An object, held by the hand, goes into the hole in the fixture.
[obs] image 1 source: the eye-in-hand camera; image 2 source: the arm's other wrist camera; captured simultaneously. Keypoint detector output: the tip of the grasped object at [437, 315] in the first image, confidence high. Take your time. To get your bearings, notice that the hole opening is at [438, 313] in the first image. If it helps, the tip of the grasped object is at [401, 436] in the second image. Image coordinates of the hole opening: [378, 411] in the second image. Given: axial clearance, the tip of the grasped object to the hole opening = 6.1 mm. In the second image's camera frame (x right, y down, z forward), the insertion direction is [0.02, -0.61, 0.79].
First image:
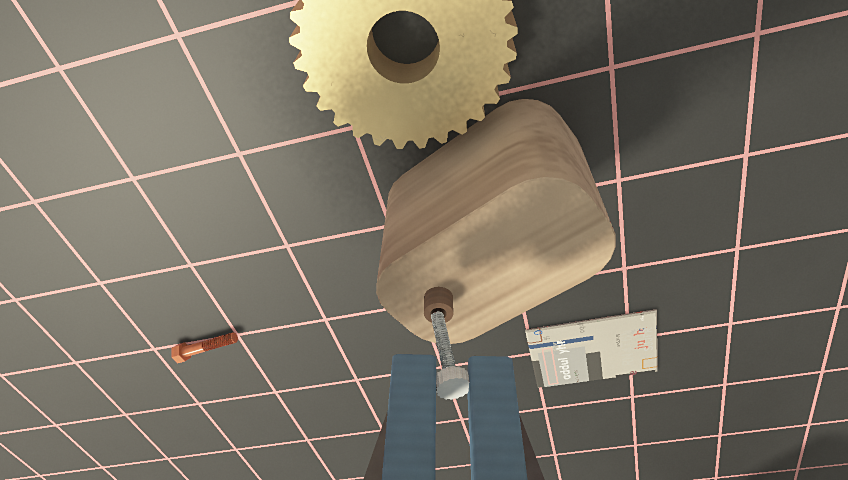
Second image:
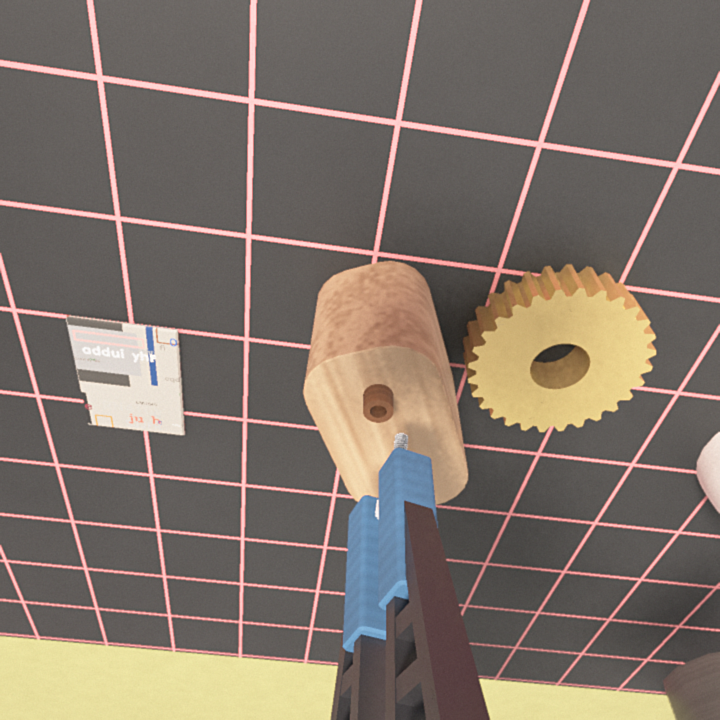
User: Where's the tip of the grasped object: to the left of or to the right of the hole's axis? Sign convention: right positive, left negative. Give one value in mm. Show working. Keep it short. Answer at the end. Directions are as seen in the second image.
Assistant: Tip at [401, 436], hole at [378, 411]
Gap along the axis ≈ 6.1 mm
Pushed straight in, it lands at [400, 417]
Its miss has a component of 22.5 px right
Scale that way ≈ 4.36 px/mm
Offset = 22.5 / 4.36 = 5.2 mm
=> +5.2

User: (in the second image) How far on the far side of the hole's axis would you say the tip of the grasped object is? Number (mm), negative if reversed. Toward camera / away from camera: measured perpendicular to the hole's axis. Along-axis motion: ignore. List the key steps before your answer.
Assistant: The second image: tip at [401, 436], hole at [378, 411]
The first image: tip at [437, 315], hole at [438, 313]
Let g be the gap along the axis, d the offset away from the second image's camera, and s the offset to the right in the second image
s ≈ 5.2 mm
In the second image it looks 5.5 mm out along the axis: 0.68 g + 0.73 d - 0.02 s = 5.5
In the first image it looks 0.5 mm out along the axis: 0.71 g - 0.29 d - 0.64 s = 0.5
Solving: g = 6.2 mm, d = 1.9 mm
=> +1.9
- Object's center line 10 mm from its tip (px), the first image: [445, 350]
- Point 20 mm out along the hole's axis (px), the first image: [438, 381]
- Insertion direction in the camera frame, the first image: [0.02, -0.61, 0.79]
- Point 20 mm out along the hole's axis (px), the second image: [378, 479]
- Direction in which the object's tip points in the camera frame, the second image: [0.14, -0.72, 0.68]
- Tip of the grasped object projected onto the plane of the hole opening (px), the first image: [437, 296]
